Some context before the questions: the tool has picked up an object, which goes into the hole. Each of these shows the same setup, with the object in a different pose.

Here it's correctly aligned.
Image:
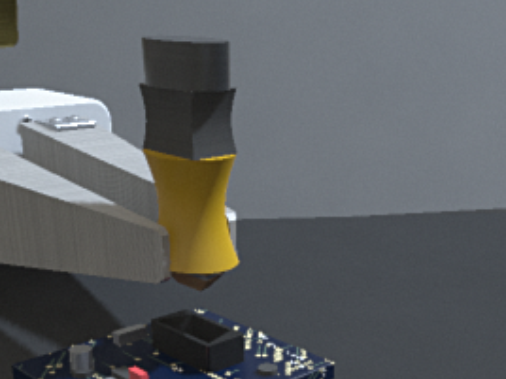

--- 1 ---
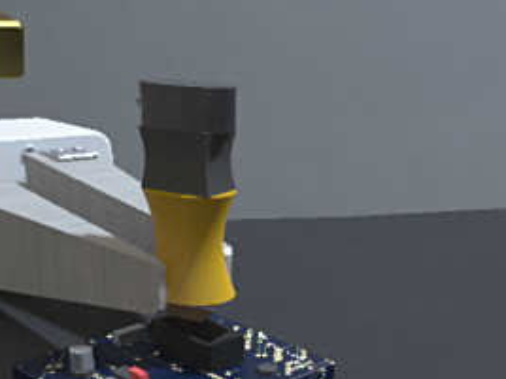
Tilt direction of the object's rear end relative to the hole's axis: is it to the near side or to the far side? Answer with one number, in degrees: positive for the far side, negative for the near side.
1
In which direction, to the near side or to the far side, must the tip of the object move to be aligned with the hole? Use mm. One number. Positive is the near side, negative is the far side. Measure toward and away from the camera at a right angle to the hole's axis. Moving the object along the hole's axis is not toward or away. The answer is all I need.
4.1

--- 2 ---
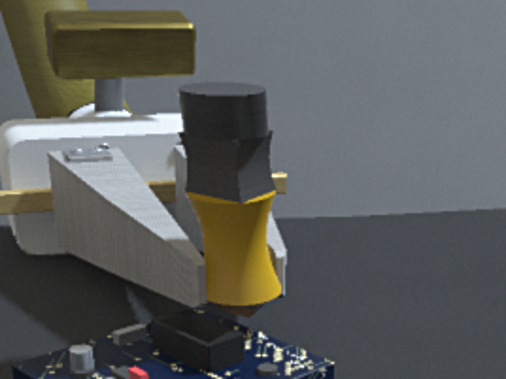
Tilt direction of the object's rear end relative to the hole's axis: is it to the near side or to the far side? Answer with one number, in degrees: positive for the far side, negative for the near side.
-3
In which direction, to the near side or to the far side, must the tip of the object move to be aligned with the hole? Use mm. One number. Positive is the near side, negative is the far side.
10.4

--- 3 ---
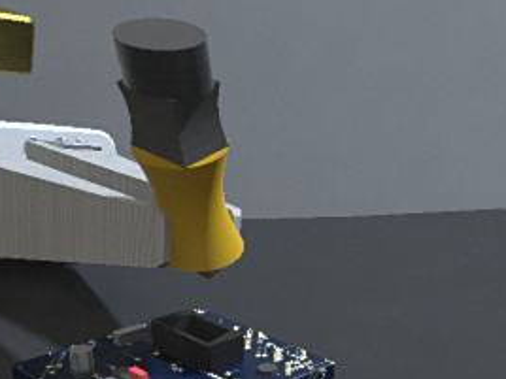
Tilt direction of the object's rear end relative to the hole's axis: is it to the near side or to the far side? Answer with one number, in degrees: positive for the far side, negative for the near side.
-15
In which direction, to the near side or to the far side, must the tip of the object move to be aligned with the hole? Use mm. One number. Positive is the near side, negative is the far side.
-0.7

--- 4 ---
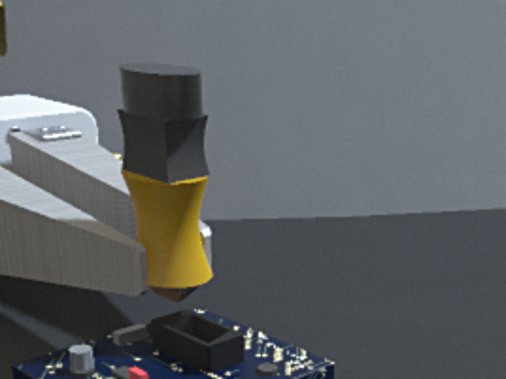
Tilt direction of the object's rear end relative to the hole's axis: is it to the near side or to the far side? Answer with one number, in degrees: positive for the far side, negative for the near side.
-1
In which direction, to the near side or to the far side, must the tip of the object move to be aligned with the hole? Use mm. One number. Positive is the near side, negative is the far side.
14.6

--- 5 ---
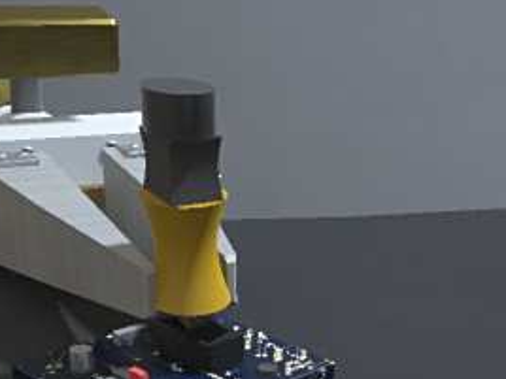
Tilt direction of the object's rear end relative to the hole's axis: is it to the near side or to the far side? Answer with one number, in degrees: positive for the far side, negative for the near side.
-2
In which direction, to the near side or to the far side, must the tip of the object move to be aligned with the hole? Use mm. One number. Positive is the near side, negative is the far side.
-1.4

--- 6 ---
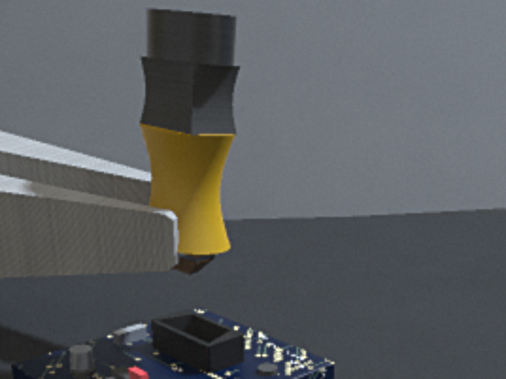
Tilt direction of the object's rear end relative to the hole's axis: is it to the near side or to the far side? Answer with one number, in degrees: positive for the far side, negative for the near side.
3
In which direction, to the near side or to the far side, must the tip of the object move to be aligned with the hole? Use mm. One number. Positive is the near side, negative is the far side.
-4.8

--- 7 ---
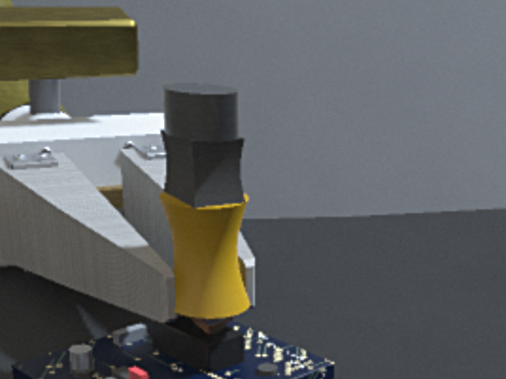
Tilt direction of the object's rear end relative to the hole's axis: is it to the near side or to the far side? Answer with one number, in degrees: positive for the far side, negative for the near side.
1
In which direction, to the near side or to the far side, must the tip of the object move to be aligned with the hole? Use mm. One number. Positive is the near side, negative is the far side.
-4.4
